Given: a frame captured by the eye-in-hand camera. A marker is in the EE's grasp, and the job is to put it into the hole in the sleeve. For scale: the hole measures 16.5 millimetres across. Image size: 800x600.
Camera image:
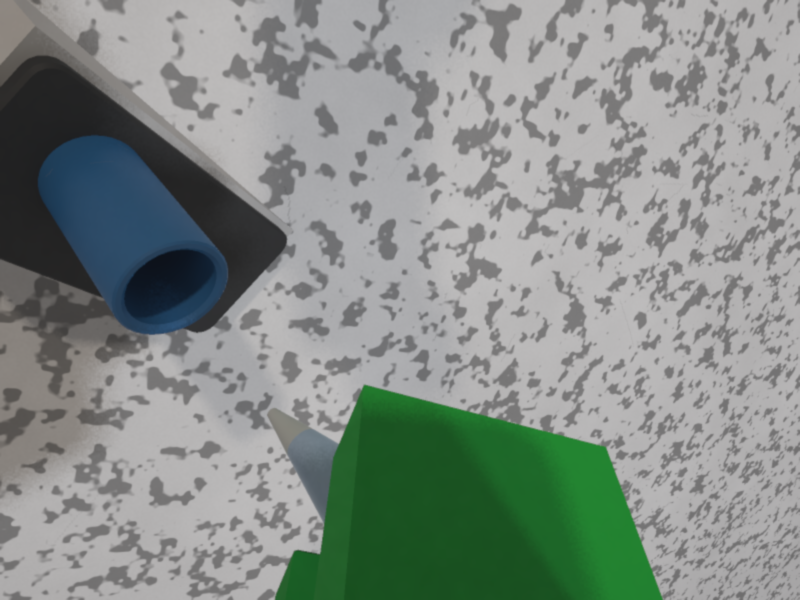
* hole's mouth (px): [174, 290]
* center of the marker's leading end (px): [272, 412]
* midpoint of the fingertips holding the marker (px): [418, 525]
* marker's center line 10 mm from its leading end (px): [316, 458]
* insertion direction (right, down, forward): [-0.63, -0.60, 0.48]
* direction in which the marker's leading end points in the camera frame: [-0.68, -0.44, 0.59]
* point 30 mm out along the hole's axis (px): [261, 409]
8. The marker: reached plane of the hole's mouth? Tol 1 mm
no
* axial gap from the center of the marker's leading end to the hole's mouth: 36.1 mm
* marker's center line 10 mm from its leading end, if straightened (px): [313, 468]
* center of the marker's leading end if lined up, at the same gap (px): [282, 438]
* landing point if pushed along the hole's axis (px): [158, 259]
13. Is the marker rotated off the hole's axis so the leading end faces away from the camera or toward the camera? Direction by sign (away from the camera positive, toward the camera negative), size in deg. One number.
10
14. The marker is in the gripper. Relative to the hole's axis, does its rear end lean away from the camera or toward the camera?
toward
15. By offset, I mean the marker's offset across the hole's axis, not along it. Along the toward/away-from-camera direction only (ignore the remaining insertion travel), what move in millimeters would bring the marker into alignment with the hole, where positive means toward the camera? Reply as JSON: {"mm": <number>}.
{"mm": -8.2}
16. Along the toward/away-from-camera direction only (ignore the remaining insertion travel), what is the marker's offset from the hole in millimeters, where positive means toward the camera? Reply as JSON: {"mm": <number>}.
{"mm": 8.2}
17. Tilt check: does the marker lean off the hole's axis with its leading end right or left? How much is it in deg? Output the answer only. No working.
left, 5°
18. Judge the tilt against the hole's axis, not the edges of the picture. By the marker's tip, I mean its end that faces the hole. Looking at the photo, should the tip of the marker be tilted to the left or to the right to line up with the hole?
To the right.
